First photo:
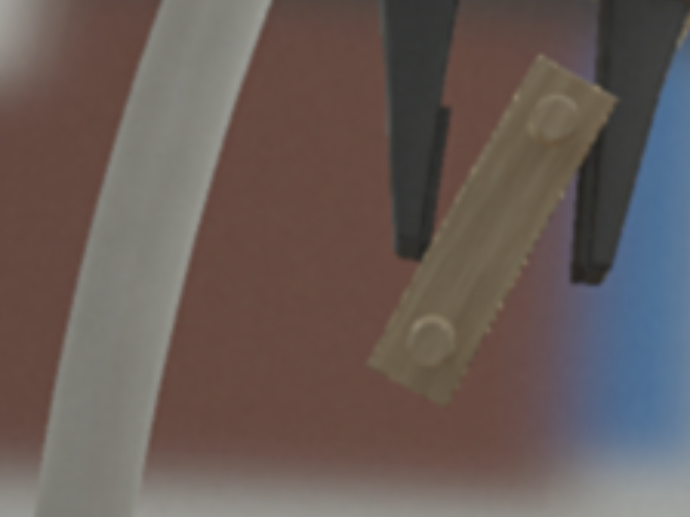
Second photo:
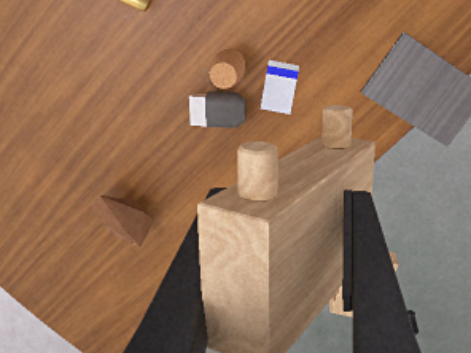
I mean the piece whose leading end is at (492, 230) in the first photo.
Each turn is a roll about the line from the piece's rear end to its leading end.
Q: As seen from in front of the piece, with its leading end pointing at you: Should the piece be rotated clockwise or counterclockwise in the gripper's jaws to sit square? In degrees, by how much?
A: Counterclockwise, 21°
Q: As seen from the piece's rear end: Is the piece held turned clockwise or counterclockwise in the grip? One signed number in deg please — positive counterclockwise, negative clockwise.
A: 21
